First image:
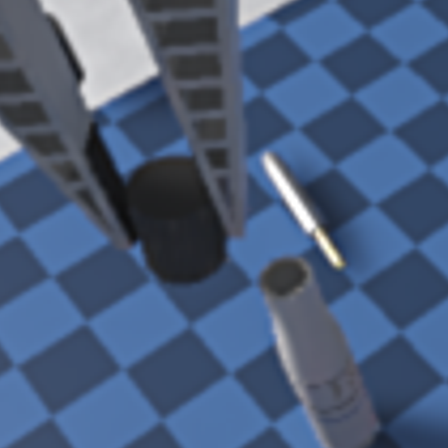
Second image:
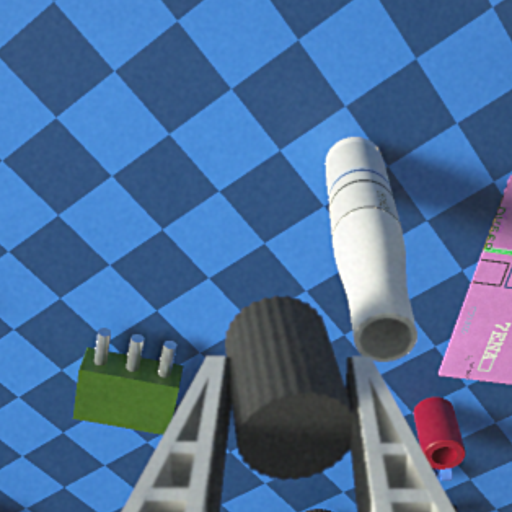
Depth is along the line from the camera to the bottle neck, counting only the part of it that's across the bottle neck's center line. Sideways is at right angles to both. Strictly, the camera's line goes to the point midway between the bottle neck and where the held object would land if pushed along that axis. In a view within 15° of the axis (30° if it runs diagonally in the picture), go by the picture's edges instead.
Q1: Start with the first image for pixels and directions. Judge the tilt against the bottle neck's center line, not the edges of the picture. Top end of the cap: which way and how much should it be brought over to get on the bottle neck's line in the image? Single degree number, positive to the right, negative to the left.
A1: -8°
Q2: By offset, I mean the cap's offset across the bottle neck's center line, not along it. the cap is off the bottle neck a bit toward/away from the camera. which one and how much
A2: away, 14.5 mm
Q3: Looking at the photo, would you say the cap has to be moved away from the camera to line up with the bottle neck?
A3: No
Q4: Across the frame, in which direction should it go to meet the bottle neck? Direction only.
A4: right
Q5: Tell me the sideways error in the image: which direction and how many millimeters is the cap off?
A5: Left, 18.9 mm
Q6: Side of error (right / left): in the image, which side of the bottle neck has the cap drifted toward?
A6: Left
